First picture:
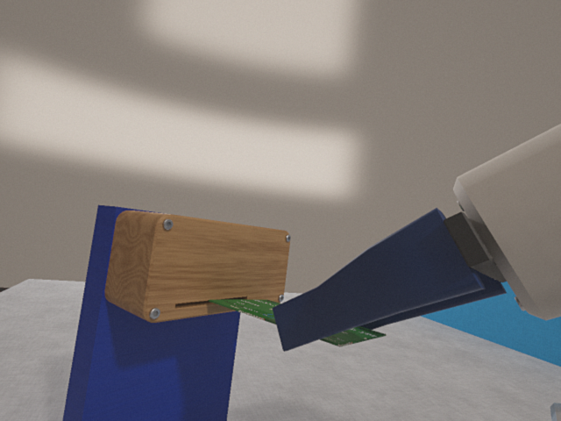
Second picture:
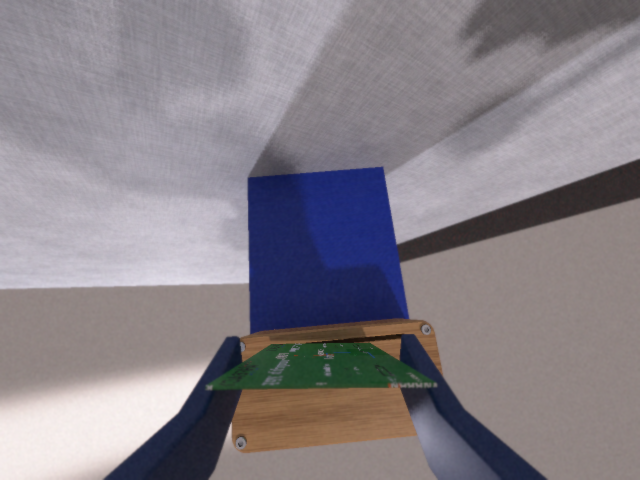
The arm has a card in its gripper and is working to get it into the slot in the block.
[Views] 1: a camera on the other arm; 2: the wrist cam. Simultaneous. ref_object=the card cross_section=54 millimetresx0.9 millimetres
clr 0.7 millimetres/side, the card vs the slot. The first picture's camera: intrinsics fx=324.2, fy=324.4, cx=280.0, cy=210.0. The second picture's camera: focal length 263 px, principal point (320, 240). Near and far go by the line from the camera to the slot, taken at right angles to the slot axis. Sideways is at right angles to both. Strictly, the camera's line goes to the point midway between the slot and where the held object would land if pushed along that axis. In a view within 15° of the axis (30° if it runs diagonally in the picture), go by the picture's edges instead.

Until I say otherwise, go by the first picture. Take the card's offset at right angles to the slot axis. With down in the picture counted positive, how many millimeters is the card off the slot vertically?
-6 mm
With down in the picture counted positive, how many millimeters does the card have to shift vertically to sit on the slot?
6 mm
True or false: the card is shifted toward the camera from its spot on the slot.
False
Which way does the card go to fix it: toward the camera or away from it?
Toward the camera, 18 mm.
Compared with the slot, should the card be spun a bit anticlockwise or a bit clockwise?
anticlockwise
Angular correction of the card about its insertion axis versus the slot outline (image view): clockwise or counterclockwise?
counterclockwise
